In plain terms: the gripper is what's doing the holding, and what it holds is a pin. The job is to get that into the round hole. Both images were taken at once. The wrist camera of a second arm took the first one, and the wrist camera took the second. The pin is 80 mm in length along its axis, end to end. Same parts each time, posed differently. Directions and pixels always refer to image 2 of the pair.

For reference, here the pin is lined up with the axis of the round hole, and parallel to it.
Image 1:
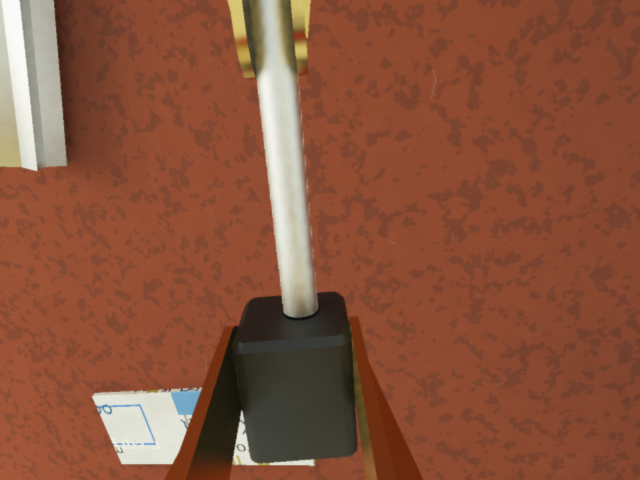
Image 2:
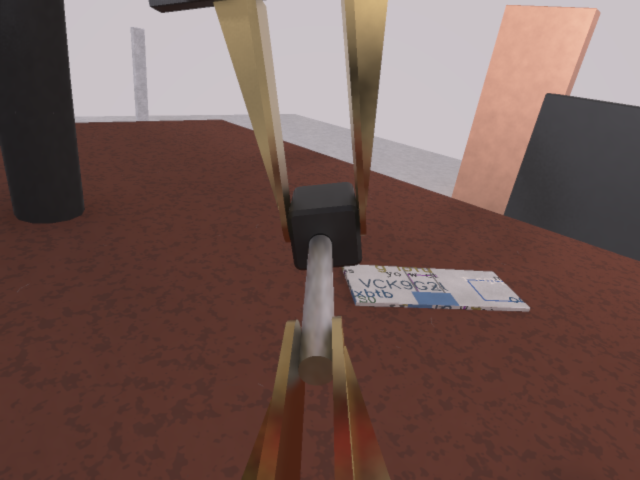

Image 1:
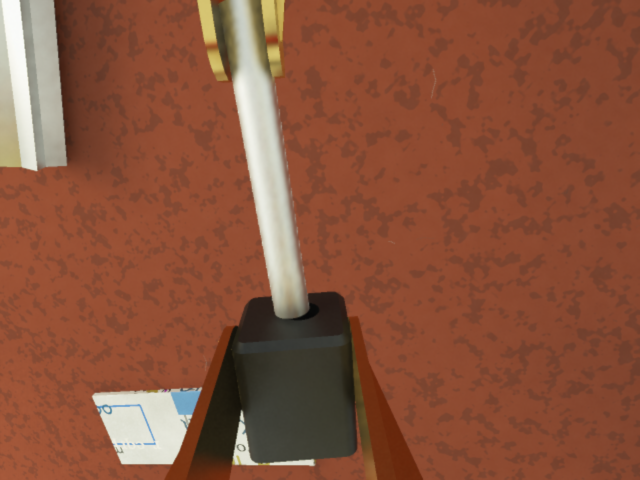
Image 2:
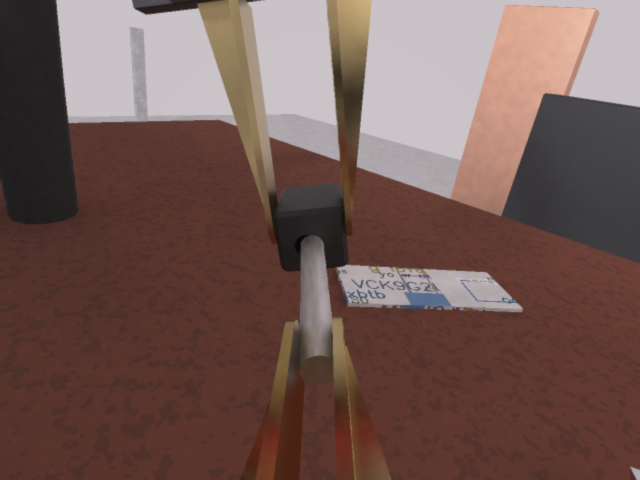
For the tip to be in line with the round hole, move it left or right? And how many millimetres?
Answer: Left, 2.5 mm
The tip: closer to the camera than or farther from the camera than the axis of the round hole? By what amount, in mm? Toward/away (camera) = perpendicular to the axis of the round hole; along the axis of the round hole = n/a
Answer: Closer, 0.5 mm
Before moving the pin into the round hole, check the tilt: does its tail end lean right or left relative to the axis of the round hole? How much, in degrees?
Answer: Right, 3 degrees
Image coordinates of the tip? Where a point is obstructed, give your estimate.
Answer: (312, 245)

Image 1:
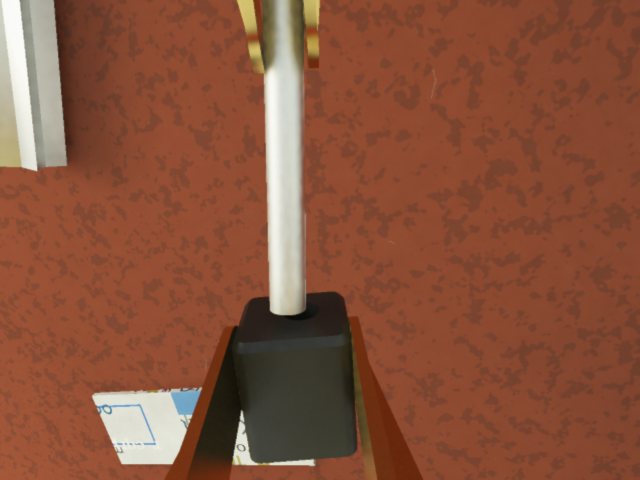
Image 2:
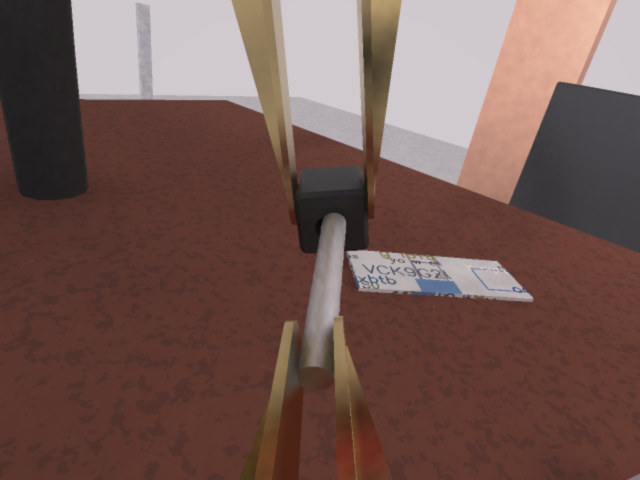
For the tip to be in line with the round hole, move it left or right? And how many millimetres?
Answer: Left, 3.1 mm
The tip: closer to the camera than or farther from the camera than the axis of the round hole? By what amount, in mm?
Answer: Closer, 3.8 mm
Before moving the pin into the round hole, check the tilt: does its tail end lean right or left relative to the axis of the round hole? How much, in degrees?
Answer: Left, 4 degrees
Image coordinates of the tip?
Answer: (334, 223)

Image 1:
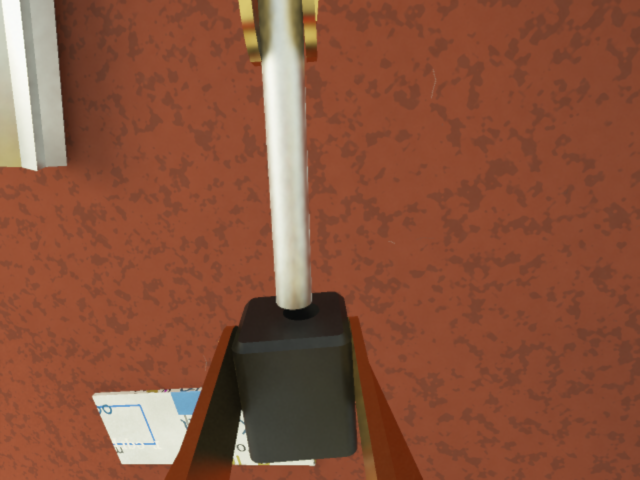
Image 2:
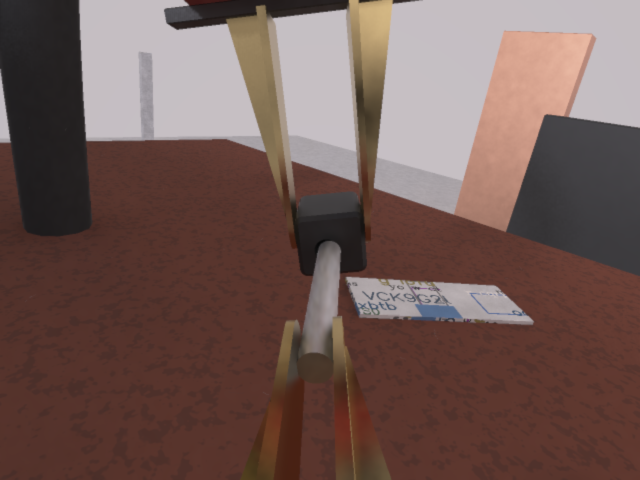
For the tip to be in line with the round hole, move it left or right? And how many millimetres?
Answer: Left, 1.5 mm
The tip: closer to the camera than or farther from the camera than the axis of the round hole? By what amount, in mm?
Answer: Closer, 1.1 mm
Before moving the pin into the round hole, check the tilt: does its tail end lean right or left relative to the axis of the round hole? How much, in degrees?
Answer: Left, 3 degrees
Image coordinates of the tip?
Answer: (329, 251)

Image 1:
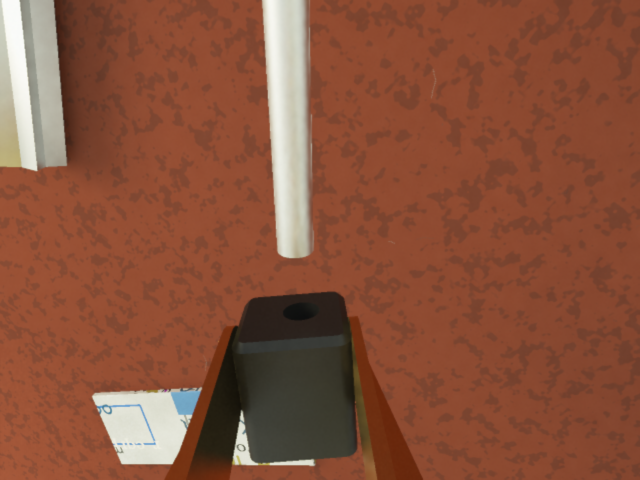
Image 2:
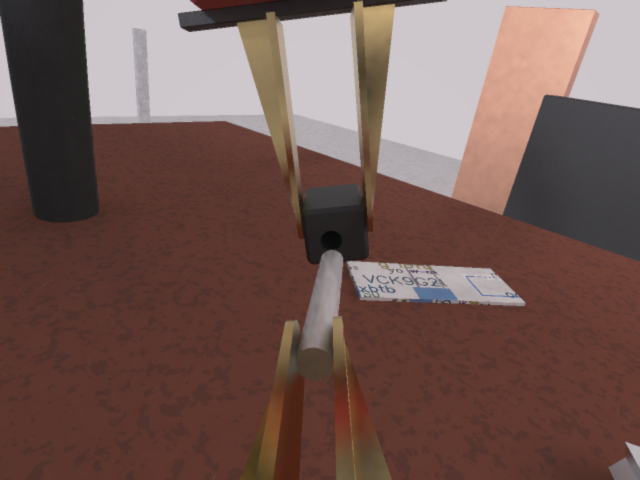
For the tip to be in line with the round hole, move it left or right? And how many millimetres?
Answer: 0.0 mm
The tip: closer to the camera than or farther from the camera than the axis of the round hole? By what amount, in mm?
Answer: Farther, 1.6 mm
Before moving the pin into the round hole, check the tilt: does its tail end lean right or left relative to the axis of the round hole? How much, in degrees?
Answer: Left, 4 degrees
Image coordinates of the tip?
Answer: (332, 260)

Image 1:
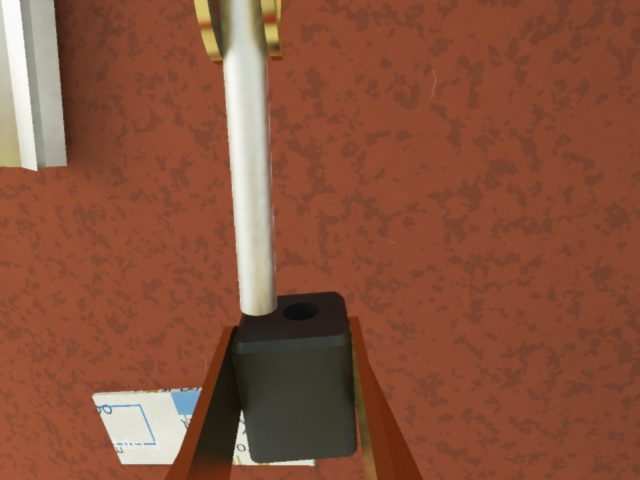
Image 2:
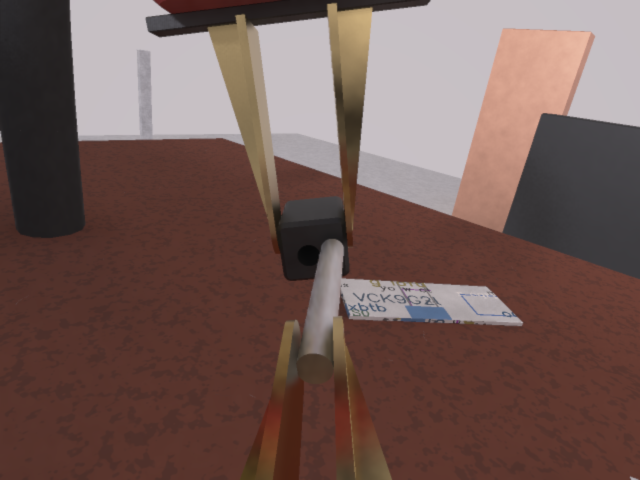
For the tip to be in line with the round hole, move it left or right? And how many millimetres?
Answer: Left, 10.7 mm
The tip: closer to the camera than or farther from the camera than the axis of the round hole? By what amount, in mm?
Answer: Closer, 5.7 mm
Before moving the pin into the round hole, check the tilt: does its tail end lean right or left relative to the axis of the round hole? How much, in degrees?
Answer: Left, 4 degrees
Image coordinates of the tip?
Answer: (332, 249)
